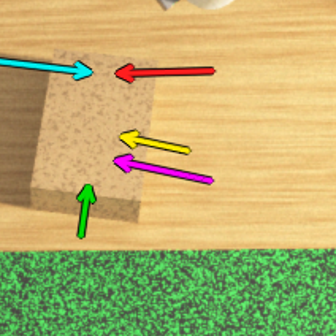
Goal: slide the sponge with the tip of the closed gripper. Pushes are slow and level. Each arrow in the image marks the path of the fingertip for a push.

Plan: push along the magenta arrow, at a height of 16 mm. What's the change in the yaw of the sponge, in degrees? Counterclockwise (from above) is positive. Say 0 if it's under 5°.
-13

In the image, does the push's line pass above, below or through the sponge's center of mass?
Below it

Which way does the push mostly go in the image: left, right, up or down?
left
